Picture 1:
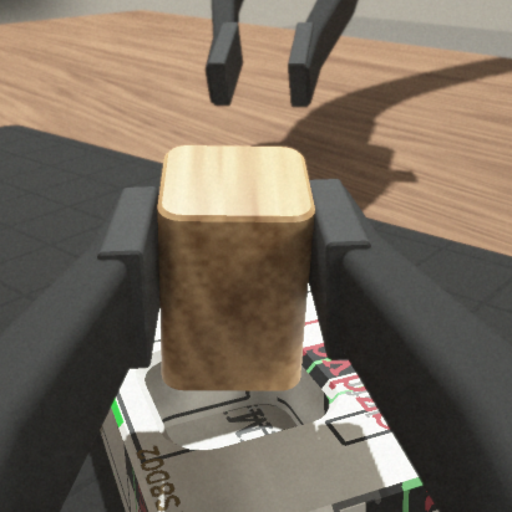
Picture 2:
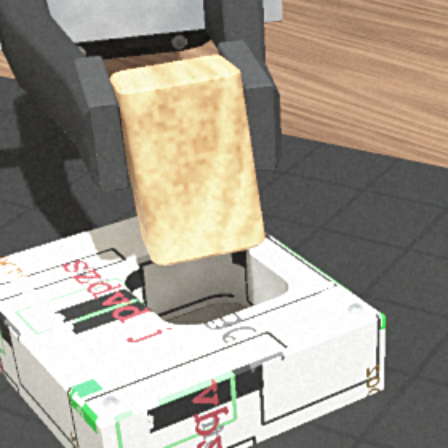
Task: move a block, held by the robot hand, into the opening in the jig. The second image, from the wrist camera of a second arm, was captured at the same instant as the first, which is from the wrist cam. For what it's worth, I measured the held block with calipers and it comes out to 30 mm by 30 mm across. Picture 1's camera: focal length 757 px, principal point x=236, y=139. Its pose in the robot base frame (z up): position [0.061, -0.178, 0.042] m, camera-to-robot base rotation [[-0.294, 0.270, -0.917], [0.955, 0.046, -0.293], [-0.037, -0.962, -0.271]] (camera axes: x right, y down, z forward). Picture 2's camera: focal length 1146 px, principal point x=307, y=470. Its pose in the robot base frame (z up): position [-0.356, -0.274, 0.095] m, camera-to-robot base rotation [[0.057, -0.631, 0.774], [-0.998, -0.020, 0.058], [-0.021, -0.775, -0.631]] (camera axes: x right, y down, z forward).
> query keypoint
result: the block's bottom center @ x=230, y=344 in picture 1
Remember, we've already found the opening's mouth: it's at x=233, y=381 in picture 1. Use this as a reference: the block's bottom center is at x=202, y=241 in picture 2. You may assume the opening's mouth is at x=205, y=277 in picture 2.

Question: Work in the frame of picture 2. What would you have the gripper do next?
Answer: Swing the block's top 4.9 degrees right and 10.3 degrees toward the camera, pivoting on its bottom. Turn it 19.4 degrees counterclockwise, as seen from its top. Then slide it straight in.
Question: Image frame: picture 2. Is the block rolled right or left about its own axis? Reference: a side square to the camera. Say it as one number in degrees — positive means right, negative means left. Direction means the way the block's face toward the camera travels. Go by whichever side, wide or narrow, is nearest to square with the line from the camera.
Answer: 6.6
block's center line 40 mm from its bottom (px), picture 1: x=235, y=193
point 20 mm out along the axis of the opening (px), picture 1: x=230, y=304
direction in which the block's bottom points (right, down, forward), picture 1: [-0.03, 0.89, 0.45]
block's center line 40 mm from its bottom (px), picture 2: x=175, y=86
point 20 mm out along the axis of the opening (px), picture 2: x=199, y=209
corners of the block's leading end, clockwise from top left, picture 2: x=144, y=236, x=244, y=217, x=265, y=245, x=157, y=267
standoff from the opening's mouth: 10.3 mm
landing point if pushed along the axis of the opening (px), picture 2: x=205, y=275
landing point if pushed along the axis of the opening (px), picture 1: x=232, y=384
